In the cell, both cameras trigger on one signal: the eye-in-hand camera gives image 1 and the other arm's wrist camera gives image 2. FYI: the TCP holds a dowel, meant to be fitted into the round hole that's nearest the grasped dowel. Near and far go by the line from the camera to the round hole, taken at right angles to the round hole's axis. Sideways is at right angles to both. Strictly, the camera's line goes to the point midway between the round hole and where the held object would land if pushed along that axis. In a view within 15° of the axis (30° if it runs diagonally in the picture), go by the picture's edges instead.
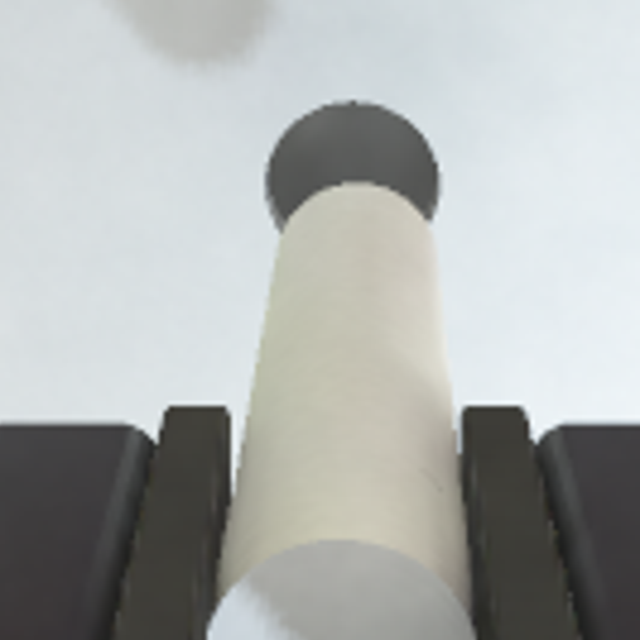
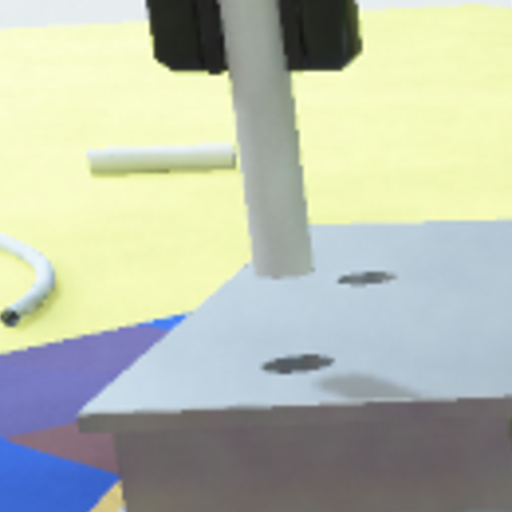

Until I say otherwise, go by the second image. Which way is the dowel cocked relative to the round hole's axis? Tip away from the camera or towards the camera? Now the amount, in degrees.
1.5 deg away
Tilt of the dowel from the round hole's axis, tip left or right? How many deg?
0.7 deg left
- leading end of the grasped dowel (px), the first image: (357, 261)
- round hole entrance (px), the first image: (352, 186)
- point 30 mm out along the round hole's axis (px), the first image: (354, 373)
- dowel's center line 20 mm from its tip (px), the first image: (351, 400)
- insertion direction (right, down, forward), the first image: [0.00, -0.22, 0.98]
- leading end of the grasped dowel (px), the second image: (284, 271)
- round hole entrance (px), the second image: (297, 364)
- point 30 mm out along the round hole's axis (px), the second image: (271, 164)
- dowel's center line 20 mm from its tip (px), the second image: (267, 136)
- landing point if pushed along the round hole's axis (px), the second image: (296, 364)
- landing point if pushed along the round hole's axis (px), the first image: (355, 186)
